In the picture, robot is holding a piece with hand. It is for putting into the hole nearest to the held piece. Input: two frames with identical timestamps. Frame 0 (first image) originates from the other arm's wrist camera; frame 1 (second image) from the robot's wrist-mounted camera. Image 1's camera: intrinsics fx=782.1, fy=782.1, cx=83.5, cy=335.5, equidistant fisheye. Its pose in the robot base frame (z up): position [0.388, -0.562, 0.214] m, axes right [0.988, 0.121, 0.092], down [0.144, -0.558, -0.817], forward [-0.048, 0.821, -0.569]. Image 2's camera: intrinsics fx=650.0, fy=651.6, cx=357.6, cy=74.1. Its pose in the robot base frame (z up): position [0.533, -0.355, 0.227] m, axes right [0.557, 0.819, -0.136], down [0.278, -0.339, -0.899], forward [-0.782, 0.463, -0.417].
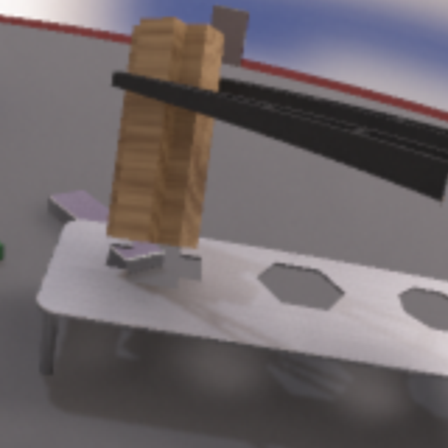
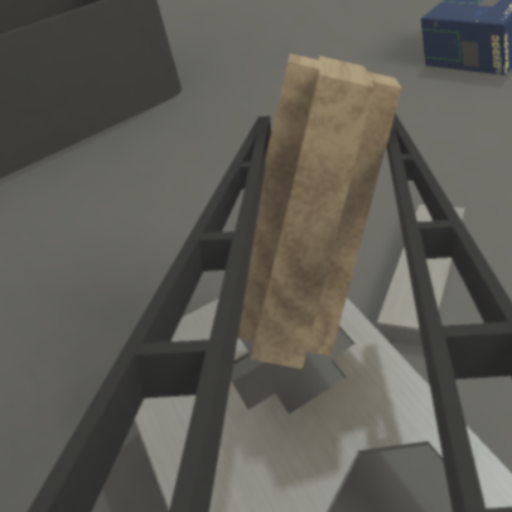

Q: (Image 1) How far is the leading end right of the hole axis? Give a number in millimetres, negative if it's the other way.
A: -2.4
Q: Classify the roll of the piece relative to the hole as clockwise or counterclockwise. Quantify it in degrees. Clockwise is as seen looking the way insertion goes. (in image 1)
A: clockwise, 29.8 degrees
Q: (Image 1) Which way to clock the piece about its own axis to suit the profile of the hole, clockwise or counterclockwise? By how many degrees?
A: counterclockwise, 29.8 degrees
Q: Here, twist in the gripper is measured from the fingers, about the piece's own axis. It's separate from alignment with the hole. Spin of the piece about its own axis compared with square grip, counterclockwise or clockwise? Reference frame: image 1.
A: counterclockwise
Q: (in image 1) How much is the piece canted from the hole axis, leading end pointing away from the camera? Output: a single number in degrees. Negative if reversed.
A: -26.6
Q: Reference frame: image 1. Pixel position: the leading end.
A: (151, 242)
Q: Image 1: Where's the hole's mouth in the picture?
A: (155, 261)
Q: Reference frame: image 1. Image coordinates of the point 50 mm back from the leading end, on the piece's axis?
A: (169, 105)
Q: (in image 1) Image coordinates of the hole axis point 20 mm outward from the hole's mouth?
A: (162, 212)
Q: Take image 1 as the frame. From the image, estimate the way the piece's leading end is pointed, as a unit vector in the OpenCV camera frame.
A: [-0.13, 0.98, 0.14]
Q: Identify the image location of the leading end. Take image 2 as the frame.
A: (279, 331)
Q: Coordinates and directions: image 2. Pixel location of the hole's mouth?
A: (289, 355)
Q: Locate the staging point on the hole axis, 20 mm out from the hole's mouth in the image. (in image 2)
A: (276, 303)
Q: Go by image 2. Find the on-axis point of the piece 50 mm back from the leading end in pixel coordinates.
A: (319, 170)
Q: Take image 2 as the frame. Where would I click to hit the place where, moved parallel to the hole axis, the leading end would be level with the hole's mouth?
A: (284, 350)
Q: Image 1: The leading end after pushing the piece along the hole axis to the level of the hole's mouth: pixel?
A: (148, 260)
